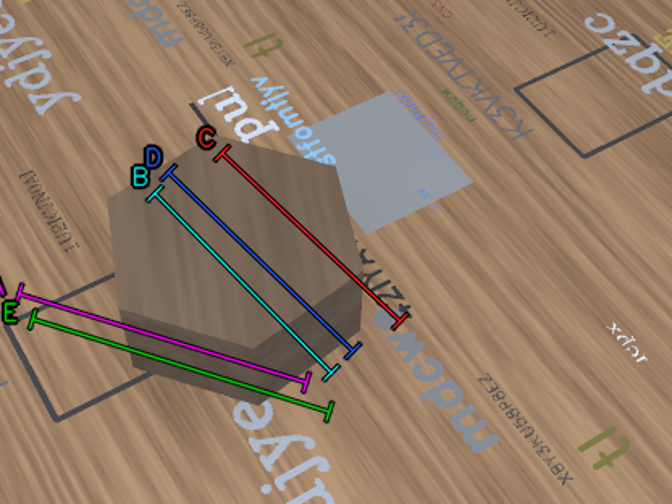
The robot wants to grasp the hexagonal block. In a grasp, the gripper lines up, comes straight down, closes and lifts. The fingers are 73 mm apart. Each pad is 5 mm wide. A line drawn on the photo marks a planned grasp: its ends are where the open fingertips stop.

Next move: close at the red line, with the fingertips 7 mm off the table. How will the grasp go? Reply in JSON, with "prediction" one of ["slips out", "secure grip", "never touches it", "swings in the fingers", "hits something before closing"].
{"prediction": "slips out"}
